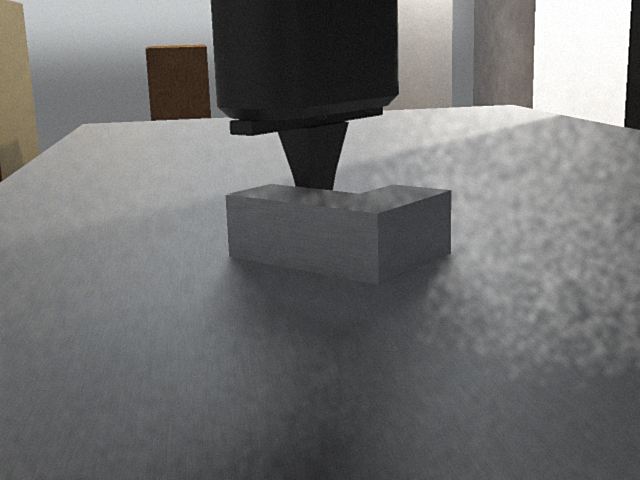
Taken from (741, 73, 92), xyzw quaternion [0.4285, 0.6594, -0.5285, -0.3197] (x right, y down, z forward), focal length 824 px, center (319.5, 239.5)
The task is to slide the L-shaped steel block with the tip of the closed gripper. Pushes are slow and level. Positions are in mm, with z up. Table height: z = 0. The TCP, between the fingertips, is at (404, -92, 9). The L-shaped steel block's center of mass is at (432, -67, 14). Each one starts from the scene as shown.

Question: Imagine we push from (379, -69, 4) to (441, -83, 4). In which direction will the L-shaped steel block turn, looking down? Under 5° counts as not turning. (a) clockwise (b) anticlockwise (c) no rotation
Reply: b

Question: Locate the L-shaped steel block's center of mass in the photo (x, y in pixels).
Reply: (340, 228)

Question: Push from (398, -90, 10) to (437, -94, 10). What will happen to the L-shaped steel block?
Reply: It slides, and turns counterclockwise by about 30° (seen from above).

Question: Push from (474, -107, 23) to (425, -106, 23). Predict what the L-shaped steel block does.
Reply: It slides, and turns clockwise by about 25° (seen from above).

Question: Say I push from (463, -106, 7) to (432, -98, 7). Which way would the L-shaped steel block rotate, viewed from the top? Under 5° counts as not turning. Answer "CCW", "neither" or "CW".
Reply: CW

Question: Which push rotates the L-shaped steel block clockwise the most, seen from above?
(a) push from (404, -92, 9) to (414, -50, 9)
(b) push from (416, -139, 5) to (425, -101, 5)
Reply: (a)

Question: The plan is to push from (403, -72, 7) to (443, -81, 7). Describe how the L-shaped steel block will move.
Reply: It slides, and turns counterclockwise by about 35° (seen from above).

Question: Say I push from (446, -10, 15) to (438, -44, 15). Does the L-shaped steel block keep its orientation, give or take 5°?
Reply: Yes.

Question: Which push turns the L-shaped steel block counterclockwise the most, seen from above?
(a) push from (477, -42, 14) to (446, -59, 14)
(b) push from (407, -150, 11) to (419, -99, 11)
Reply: (a)

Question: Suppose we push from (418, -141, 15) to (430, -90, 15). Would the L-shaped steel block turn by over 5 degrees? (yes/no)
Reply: no

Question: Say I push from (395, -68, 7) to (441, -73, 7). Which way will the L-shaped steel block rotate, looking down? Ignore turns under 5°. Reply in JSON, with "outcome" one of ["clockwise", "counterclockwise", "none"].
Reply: {"outcome": "counterclockwise"}
